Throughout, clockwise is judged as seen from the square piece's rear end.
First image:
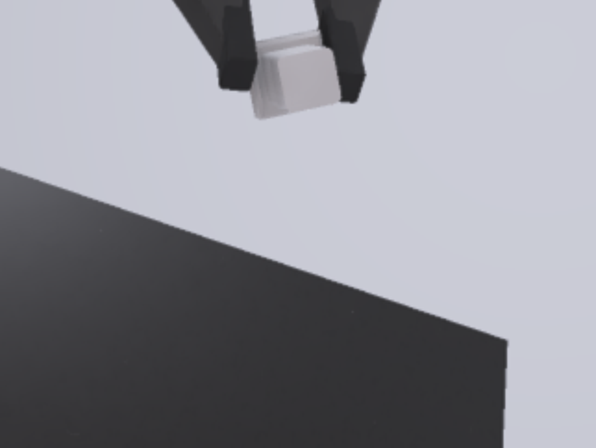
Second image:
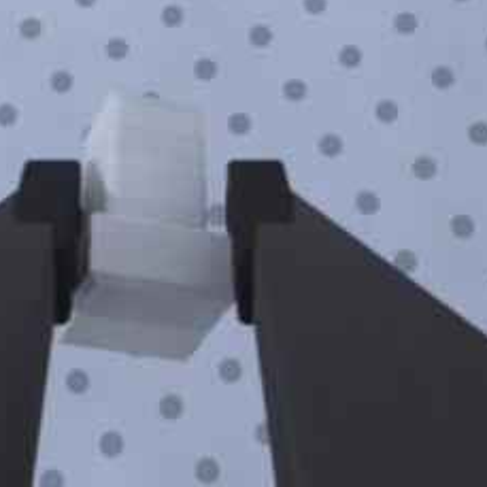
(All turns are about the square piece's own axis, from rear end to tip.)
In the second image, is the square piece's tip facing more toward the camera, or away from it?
Away
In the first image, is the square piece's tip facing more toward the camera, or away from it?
Toward
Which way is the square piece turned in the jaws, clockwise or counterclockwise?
Clockwise
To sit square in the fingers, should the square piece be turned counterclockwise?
Yes
